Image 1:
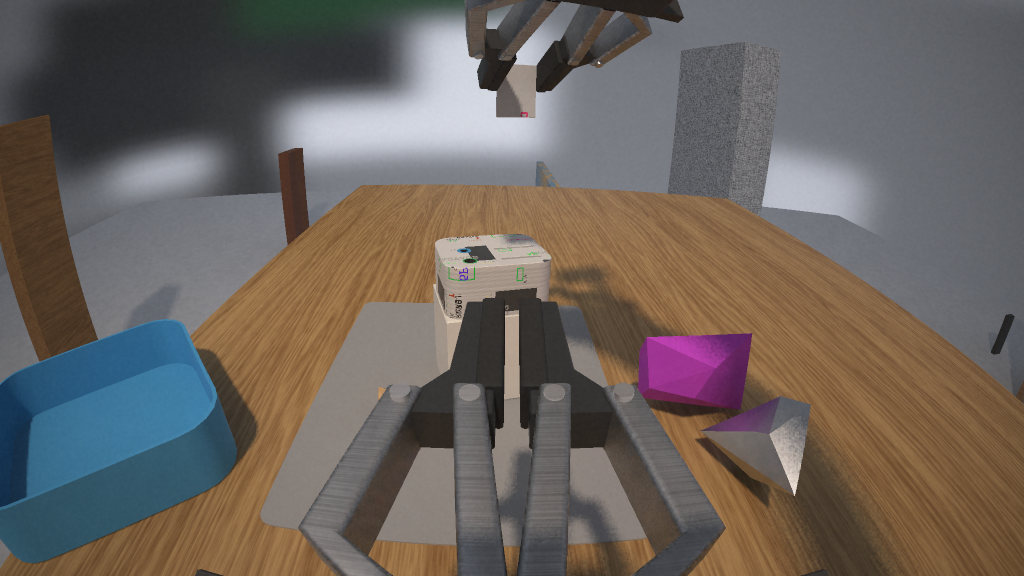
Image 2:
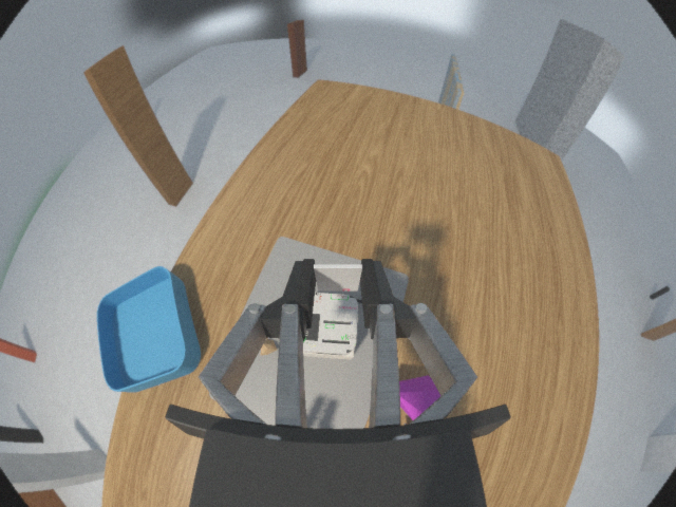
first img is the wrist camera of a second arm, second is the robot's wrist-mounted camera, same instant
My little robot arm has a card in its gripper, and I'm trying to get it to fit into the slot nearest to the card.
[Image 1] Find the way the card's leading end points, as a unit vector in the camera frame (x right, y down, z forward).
[-0.02, 0.92, 0.38]
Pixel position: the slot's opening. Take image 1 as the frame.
[513, 247]
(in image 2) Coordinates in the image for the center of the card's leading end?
[337, 289]
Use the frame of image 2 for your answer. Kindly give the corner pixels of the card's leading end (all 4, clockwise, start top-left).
[318, 287], [357, 287], [357, 290], [318, 290]
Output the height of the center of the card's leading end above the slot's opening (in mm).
80 mm
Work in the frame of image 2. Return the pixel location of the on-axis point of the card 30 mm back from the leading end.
[337, 268]
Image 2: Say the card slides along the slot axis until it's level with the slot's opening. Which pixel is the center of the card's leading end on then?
[337, 317]
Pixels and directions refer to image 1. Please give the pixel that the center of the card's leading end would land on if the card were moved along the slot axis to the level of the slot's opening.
[511, 244]
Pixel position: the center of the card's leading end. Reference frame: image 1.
[515, 117]
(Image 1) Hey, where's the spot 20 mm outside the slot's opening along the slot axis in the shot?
[514, 216]
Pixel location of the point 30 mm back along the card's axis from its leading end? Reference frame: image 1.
[516, 67]
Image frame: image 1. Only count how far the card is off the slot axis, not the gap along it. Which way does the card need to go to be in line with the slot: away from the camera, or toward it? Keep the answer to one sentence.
It needs to go toward the camera.
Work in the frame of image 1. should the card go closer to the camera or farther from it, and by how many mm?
closer to the camera, 4 mm
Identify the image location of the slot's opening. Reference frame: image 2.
[337, 322]
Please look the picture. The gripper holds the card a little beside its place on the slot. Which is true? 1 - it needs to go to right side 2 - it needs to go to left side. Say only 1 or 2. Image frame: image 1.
1
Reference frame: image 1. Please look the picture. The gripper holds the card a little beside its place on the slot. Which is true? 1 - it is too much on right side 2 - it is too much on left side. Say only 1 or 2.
2
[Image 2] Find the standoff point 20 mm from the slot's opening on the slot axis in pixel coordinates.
[337, 317]
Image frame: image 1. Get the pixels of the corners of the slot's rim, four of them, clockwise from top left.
[493, 247], [531, 245], [532, 246], [494, 249]
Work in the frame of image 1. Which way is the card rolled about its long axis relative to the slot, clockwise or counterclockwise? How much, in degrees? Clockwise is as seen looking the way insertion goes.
Counterclockwise, 4°
